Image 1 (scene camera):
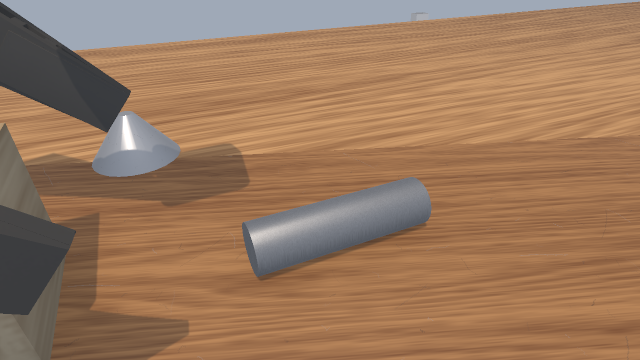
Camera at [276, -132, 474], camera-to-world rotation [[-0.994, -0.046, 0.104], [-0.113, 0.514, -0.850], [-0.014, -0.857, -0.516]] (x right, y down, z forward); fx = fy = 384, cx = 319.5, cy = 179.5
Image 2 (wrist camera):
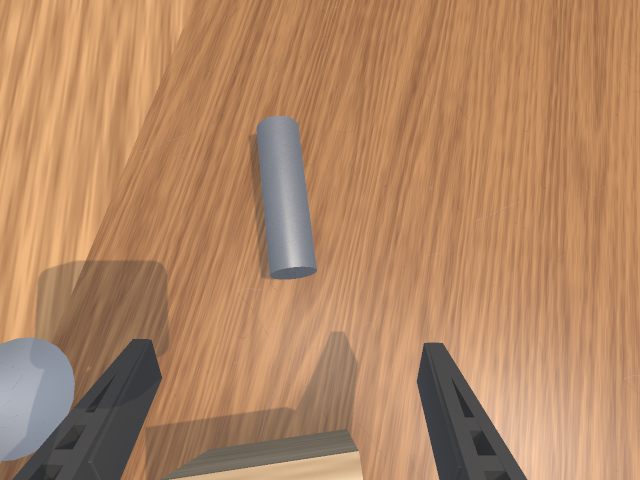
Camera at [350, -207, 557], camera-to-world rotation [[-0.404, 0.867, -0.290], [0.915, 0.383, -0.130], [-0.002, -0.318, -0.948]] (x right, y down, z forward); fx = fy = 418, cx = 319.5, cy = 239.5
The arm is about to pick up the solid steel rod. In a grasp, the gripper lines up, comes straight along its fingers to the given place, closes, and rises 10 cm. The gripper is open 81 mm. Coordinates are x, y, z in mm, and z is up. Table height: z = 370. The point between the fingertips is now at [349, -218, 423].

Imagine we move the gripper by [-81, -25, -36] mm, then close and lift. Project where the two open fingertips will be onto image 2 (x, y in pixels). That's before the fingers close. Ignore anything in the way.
[231, 168] and [409, 170]

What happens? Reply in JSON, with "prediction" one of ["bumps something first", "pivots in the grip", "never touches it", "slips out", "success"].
{"prediction": "success"}
